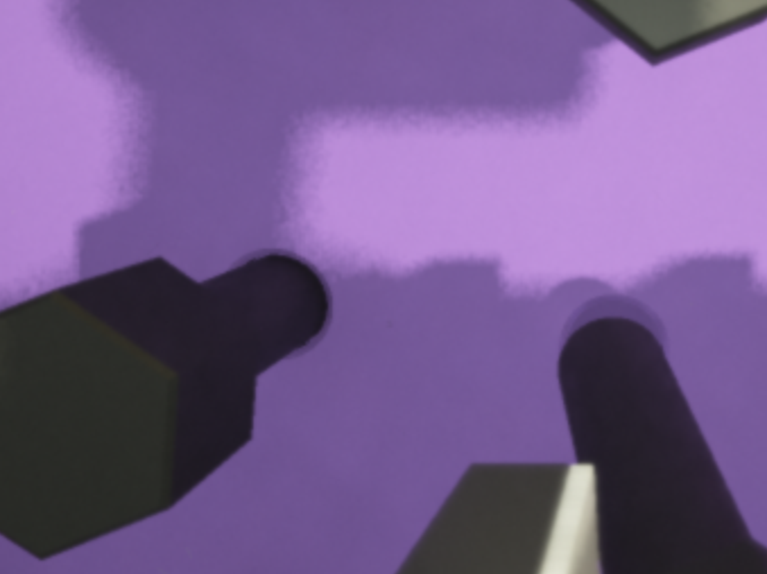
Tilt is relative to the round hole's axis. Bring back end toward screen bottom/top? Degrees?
Toward screen top, 8°
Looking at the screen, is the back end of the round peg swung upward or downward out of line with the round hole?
downward
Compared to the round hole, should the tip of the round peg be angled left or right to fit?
Right.
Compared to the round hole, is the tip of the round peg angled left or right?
Left.
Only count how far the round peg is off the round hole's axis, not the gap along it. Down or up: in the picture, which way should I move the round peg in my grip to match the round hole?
down
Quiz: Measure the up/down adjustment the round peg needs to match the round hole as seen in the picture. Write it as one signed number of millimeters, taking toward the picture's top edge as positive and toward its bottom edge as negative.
-2 mm
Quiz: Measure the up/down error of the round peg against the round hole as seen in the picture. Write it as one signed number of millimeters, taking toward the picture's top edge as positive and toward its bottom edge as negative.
+2 mm
